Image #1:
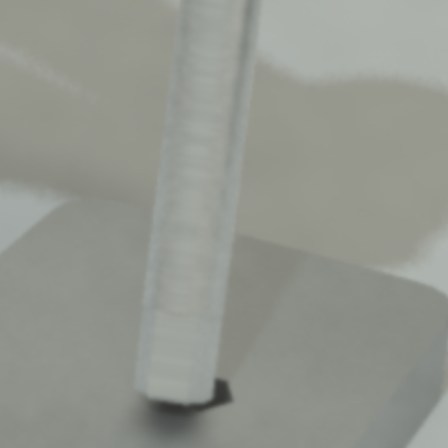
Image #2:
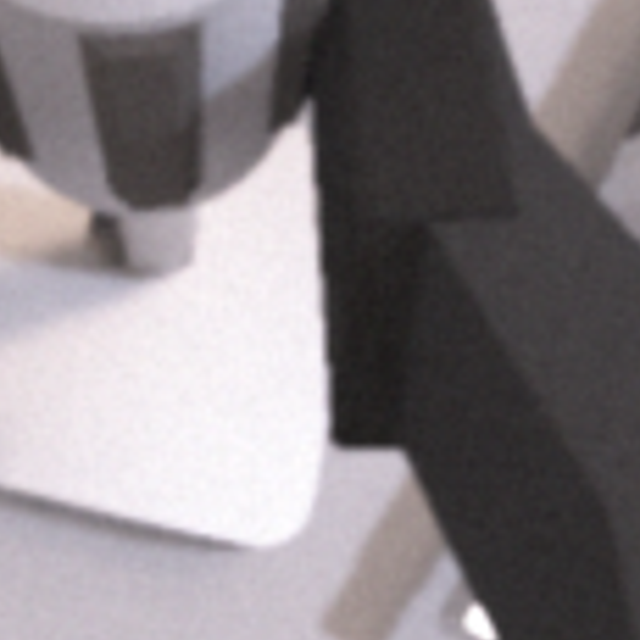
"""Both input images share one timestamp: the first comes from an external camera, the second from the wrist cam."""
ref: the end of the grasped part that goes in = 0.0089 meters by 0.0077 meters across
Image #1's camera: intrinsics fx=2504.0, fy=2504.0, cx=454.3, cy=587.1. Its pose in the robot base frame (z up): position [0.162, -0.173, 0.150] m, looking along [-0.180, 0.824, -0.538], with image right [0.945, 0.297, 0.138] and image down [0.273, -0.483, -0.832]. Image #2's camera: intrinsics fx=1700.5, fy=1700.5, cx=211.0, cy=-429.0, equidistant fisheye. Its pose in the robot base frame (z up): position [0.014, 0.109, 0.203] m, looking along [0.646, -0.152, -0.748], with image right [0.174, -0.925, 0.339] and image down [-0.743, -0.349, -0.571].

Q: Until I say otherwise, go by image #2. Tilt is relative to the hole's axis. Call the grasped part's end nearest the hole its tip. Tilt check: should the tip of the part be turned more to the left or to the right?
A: left

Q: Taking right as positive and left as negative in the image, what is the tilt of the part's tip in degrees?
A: 19.8°

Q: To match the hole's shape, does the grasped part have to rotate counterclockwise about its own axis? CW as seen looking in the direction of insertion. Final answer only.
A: No

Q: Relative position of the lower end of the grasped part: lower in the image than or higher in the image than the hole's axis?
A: Lower

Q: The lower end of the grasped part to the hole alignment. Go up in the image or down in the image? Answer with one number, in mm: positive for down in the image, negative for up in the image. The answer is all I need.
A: -2
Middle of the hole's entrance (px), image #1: (194, 390)
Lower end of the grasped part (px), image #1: (172, 397)
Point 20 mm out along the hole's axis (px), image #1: (209, 230)
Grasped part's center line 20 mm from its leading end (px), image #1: (194, 218)
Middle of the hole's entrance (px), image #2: (121, 232)
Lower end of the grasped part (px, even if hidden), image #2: (162, 246)
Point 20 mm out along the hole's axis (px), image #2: (175, 188)
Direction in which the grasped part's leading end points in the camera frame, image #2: [0.00, 0.59, 0.81]
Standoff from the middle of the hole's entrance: 1 mm
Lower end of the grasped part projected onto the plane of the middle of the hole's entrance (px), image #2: (158, 249)
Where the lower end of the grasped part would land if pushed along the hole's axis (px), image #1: (171, 407)

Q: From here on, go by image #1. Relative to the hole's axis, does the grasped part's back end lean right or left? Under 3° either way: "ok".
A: ok

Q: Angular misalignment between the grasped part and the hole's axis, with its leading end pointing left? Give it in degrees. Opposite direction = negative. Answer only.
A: 1.9
